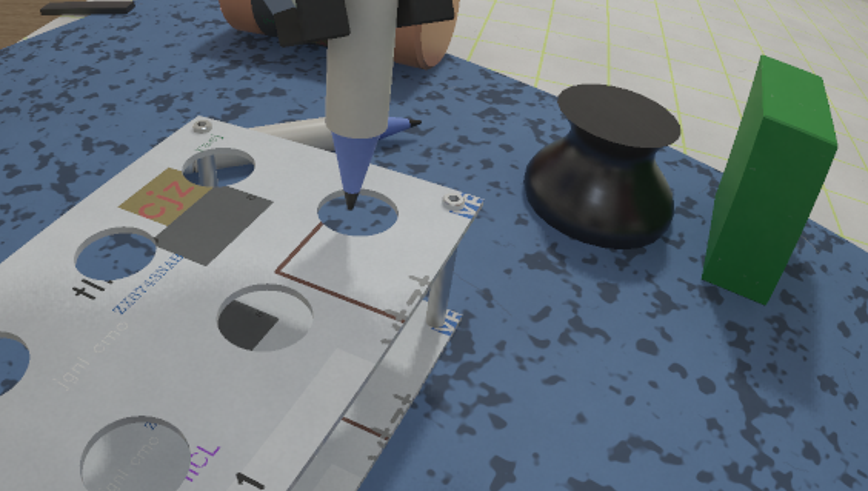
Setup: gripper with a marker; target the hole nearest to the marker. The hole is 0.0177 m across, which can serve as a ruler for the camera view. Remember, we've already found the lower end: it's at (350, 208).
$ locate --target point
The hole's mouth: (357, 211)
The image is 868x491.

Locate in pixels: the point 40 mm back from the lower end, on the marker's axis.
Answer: (361, 27)
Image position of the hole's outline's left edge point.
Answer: (317, 209)
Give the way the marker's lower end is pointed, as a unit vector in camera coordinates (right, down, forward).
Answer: [0.02, 0.75, 0.66]
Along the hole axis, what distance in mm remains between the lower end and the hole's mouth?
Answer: 4 mm
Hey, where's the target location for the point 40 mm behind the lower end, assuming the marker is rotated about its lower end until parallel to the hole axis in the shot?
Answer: (354, 28)
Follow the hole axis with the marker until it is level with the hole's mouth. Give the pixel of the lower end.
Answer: (349, 222)
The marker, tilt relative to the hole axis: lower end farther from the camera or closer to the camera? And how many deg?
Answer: closer, 1°
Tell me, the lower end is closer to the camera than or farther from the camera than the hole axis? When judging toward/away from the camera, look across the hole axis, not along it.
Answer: closer
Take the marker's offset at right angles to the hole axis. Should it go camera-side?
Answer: No.
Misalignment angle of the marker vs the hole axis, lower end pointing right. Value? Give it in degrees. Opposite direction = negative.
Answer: -2
